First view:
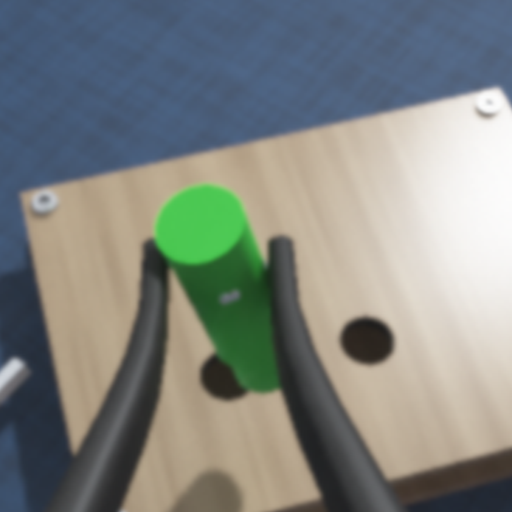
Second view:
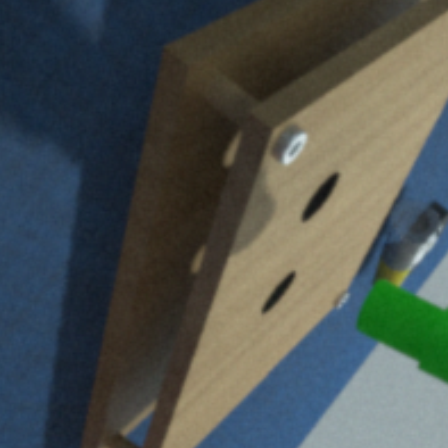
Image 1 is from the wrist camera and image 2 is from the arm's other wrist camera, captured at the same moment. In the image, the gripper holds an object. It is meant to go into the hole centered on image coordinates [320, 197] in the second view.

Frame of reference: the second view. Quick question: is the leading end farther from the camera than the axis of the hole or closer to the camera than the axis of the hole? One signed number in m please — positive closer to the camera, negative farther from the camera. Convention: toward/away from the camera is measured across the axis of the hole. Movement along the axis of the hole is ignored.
0.0042
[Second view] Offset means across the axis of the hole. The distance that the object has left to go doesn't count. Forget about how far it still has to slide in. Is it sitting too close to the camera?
Yes
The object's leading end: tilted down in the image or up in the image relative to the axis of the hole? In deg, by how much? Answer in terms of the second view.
down, 10°
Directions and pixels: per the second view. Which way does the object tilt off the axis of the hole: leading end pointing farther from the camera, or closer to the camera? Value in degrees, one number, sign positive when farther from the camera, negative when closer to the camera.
8
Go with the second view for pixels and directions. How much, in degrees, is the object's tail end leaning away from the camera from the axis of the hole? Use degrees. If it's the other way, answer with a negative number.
-8
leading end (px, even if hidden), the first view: x=265, y=367
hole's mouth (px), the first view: x=227, y=375
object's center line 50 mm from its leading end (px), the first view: x=206, y=237
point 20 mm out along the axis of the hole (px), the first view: x=226, y=331
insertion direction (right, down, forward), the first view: [0.01, 0.54, 0.84]
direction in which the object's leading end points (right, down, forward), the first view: [0.23, 0.51, 0.83]
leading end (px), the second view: x=370, y=304
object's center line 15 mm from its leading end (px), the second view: x=433, y=336
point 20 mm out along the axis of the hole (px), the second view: x=397, y=255
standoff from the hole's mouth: 0.0222 m
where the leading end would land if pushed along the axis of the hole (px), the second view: x=282, y=239
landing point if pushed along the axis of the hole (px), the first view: x=263, y=413
